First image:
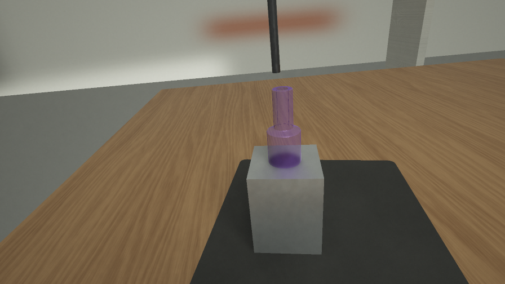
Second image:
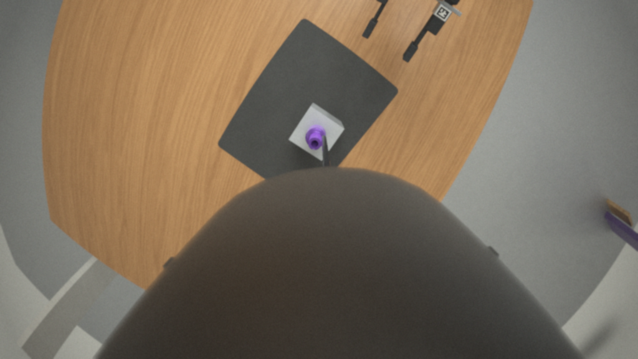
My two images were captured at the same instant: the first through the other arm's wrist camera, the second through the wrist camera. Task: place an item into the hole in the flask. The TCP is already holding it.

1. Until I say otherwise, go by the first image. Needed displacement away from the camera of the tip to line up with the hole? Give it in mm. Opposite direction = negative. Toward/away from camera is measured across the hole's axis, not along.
+15

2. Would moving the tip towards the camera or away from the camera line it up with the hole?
away

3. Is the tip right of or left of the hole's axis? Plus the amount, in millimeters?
left, 4 mm

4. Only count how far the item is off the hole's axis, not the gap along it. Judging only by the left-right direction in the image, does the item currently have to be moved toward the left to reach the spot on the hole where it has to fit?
No
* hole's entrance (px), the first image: (282, 88)
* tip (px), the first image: (276, 72)
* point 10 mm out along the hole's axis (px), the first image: (281, 75)
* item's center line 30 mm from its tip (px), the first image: (273, 24)
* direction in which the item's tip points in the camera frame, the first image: [0.10, 0.90, 0.43]
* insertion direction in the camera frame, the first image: [0.08, 0.90, 0.42]
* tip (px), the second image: (323, 137)
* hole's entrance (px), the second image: (314, 143)
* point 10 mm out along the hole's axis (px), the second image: (314, 145)
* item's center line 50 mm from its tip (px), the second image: (325, 148)
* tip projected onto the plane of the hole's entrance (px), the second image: (323, 135)
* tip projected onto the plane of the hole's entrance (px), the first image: (277, 94)
